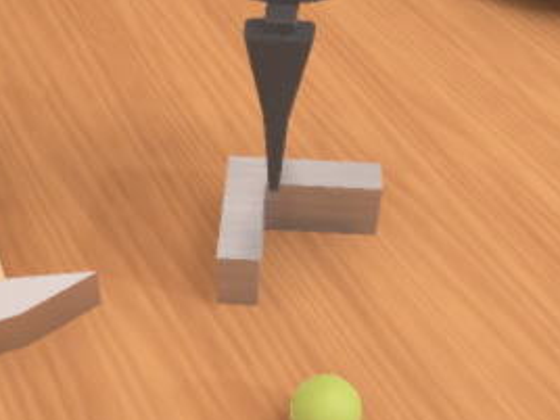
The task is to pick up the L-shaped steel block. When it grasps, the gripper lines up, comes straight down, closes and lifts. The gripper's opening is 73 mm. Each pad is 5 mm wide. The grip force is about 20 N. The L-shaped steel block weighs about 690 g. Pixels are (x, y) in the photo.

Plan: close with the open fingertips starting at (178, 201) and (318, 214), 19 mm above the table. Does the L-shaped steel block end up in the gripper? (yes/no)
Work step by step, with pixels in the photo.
Way in: clear.
The fingers overlap it by 14 mm from their tips.
Width at the pads: 19 mm
Once gripped, the pads press on it head-on.
Weight: about 690 g
Center of mass: (278, 214), 18 mm horizontally from the middle of where it's gripped
The pads can hold that.
Answer: yes
